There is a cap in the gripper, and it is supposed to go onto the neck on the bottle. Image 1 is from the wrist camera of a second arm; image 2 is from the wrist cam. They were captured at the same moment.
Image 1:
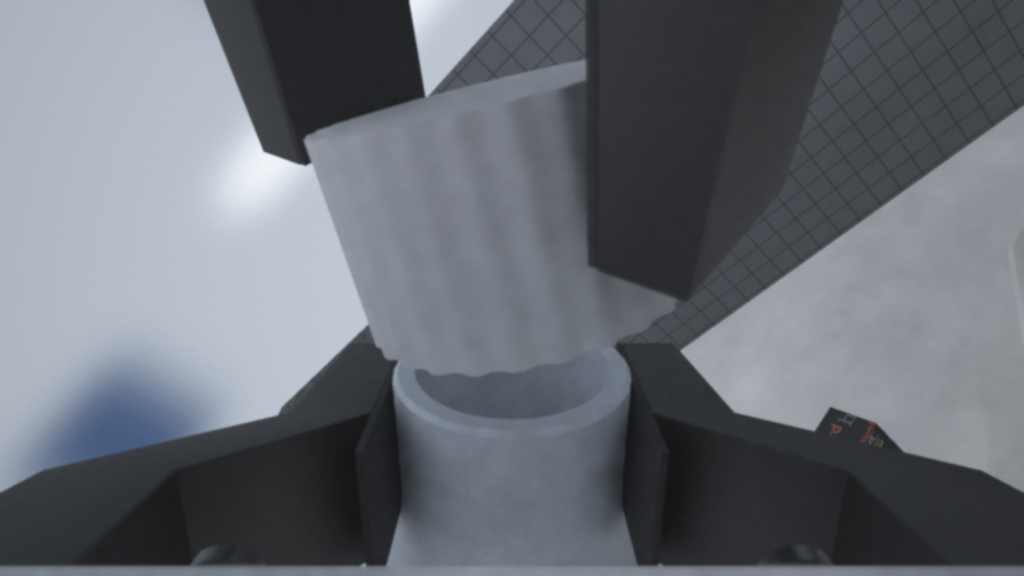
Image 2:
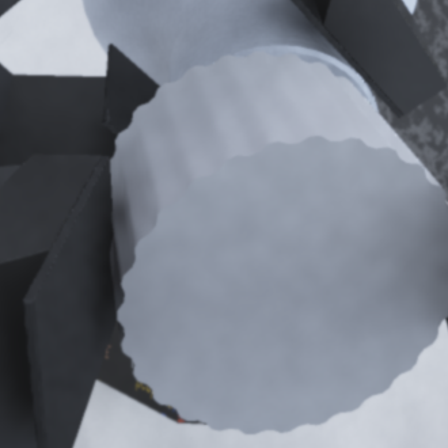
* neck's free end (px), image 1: (512, 364)
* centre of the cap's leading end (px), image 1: (530, 289)
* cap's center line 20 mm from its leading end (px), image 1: (490, 117)
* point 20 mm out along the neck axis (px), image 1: (512, 215)
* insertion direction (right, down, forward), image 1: [0.00, 0.93, 0.37]
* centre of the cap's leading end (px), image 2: (250, 187)
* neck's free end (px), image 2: (274, 140)
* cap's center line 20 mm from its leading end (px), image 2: (292, 280)
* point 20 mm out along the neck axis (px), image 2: (287, 237)
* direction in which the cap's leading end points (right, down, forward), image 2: [-0.25, -0.39, 0.89]
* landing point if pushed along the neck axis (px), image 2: (245, 132)
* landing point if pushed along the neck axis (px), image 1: (529, 379)
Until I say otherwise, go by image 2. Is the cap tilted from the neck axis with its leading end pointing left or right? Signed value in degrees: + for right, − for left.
-11
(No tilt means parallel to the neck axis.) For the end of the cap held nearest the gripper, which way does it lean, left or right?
right
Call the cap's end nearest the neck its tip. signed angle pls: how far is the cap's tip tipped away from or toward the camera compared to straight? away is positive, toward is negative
+7°
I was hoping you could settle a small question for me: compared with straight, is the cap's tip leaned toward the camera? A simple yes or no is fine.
No
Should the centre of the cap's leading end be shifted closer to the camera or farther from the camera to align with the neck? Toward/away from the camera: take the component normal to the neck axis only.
farther
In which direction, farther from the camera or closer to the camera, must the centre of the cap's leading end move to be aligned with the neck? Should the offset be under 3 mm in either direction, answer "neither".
neither
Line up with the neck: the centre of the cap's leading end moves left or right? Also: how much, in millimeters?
right, 4 mm
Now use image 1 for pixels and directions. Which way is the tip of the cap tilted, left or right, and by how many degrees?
Right, 13 degrees
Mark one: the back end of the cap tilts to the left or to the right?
left
